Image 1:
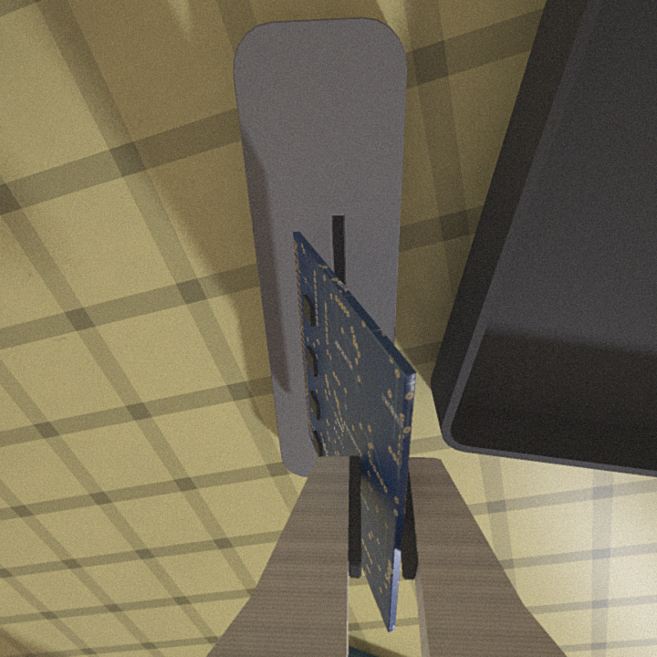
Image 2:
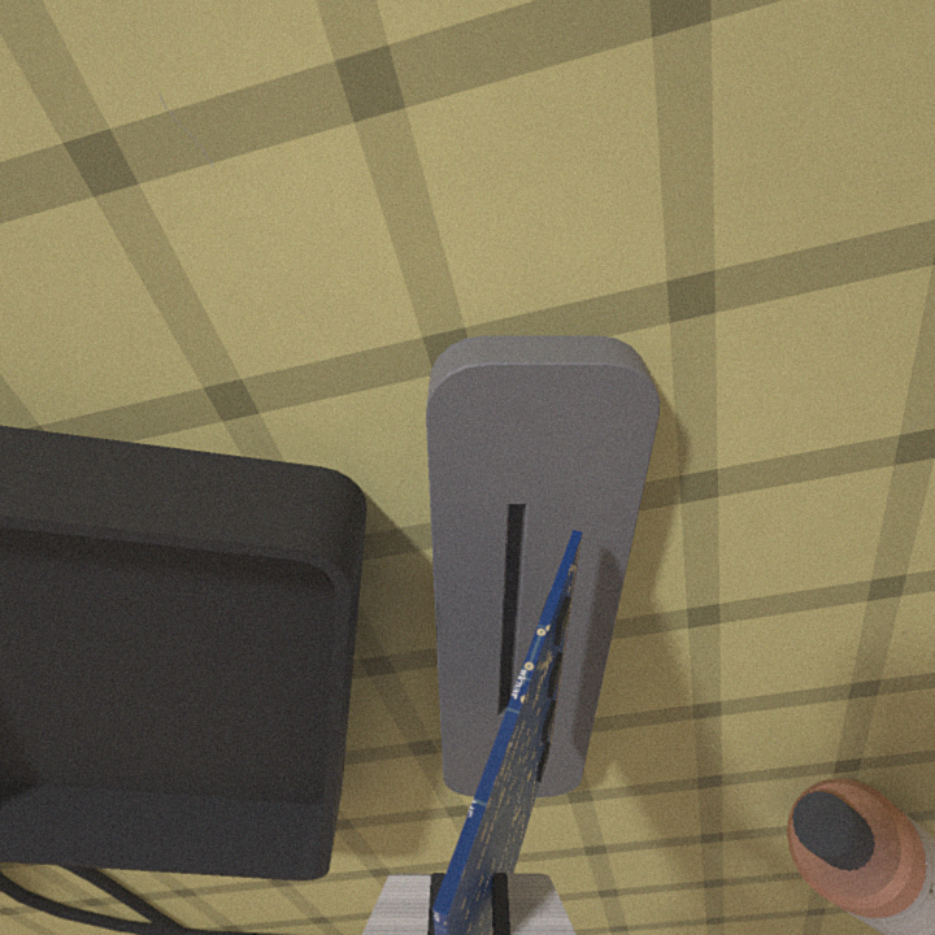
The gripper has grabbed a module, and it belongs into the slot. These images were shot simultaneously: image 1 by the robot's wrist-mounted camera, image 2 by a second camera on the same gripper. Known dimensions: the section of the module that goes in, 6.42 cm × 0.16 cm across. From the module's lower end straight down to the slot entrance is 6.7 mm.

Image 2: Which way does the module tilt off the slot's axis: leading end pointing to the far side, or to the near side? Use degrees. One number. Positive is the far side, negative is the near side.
3
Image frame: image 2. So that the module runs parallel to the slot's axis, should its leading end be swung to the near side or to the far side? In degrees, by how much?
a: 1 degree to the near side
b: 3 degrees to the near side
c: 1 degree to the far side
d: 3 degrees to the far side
b
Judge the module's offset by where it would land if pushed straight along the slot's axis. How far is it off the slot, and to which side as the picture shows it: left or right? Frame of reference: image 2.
9.5 mm to the right
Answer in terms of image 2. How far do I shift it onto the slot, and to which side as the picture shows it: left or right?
9.5 mm to the left
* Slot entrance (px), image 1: (340,330)
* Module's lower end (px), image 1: (304,345)
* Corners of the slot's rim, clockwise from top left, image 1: (331,215), (343,215), (347,419), (338,419)
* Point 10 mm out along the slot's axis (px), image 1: (339,350)
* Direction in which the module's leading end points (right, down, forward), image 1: [-0.31, -0.48, 0.82]
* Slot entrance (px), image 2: (510,626)
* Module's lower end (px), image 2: (561,651)
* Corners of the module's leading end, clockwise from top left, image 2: (572,533), (582,536), (552,739), (545,737)
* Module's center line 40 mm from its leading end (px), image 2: (494,860)
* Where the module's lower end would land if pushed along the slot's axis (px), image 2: (557,624)
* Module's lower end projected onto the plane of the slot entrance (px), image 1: (306,333)
